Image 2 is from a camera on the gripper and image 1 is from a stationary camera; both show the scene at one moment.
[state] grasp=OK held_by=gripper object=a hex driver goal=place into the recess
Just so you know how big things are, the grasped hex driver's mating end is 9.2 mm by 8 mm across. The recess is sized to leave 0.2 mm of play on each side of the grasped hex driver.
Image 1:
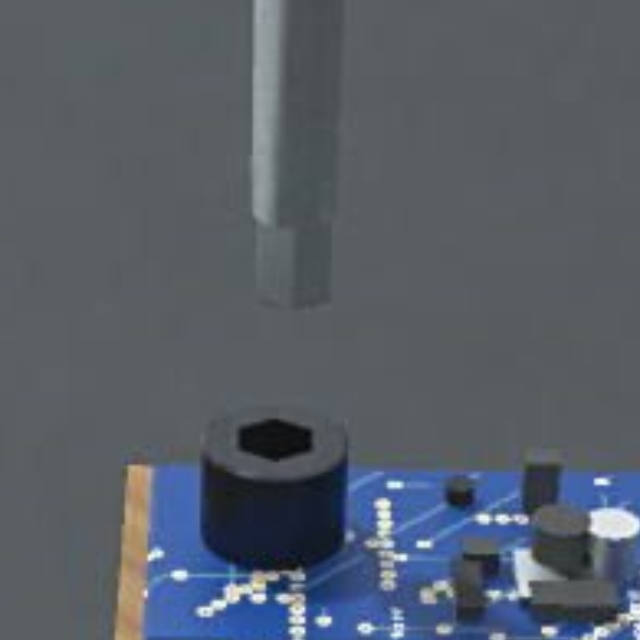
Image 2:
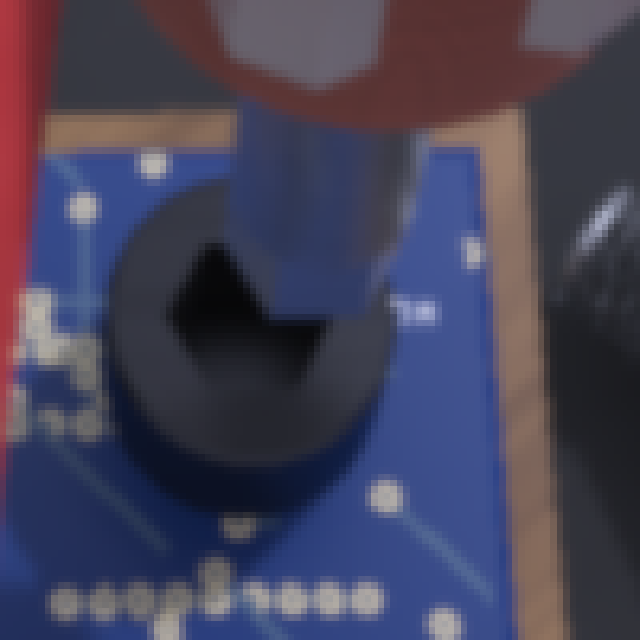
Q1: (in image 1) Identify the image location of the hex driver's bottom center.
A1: (292, 293)
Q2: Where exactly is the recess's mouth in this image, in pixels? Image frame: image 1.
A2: (275, 439)
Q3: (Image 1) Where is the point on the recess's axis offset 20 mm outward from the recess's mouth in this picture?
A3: (279, 277)
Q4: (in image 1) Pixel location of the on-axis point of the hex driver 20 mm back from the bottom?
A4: (296, 123)
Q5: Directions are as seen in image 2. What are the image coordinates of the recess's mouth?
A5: (250, 314)
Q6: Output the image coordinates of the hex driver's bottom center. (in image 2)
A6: (313, 244)
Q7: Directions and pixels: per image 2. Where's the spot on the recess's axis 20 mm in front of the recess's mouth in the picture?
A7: (269, 196)
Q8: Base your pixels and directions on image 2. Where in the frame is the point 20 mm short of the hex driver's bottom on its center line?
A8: (335, 109)
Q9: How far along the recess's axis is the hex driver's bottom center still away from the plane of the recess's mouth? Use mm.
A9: 16.9 mm
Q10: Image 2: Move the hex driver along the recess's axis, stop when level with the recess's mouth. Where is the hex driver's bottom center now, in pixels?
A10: (294, 341)
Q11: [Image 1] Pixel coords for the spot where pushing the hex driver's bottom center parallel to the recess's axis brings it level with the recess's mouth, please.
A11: (288, 429)
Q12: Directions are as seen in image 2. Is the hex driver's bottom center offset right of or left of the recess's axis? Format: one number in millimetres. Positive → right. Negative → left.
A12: +2.6
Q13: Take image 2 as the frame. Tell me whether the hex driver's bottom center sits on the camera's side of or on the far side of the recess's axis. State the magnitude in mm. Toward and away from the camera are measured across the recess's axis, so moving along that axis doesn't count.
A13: 0.9 mm to the camera's side
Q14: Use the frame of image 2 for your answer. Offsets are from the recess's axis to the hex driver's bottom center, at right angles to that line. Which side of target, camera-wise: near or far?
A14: Near.
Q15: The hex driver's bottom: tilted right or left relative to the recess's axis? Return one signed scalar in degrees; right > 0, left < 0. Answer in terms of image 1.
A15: 0.0
